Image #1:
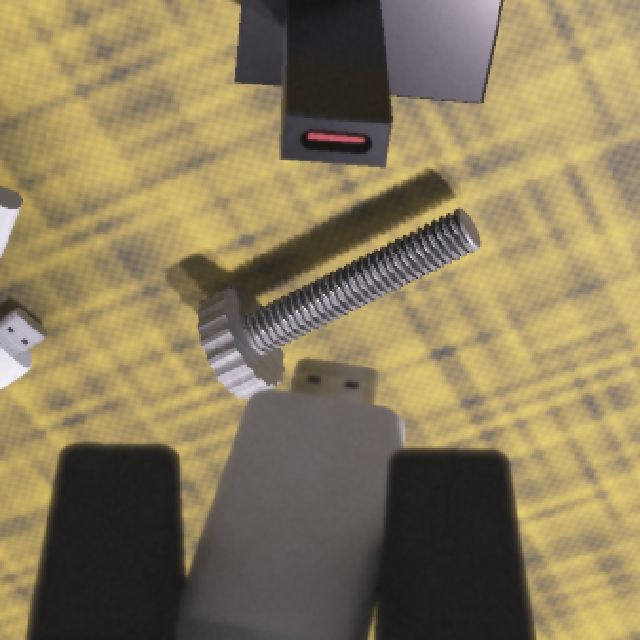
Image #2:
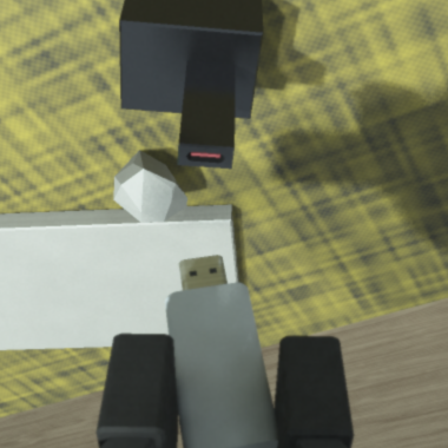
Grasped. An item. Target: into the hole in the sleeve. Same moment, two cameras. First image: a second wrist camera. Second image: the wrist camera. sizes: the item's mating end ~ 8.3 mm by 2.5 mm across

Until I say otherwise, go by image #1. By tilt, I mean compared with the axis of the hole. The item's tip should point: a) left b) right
a

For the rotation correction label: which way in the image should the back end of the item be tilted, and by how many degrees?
Right, 10°

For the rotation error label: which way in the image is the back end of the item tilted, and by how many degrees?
Left, 10°

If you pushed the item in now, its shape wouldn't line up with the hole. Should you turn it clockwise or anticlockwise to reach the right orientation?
Turn it clockwise.

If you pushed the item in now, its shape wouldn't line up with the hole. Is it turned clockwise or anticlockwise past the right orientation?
It's turned anticlockwise past it.

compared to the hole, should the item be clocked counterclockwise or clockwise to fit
clockwise

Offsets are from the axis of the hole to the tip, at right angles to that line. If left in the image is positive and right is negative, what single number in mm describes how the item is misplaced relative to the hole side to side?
+0.7 mm

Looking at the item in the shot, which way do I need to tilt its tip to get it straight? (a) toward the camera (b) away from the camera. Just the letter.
a

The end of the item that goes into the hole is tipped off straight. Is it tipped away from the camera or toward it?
away

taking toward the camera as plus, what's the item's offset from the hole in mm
-4.8 mm

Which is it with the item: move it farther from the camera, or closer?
Move it closer to the camera, 4.8 mm.
